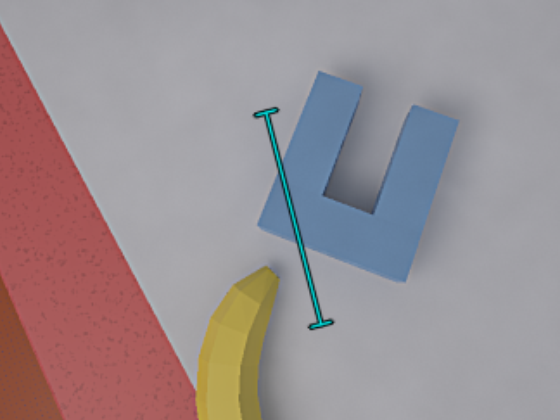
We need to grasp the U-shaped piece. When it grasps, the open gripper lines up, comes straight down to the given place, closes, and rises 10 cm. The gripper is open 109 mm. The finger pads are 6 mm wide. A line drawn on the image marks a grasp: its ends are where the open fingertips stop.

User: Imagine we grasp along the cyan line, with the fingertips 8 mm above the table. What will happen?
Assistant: It slips out as the fingers close.
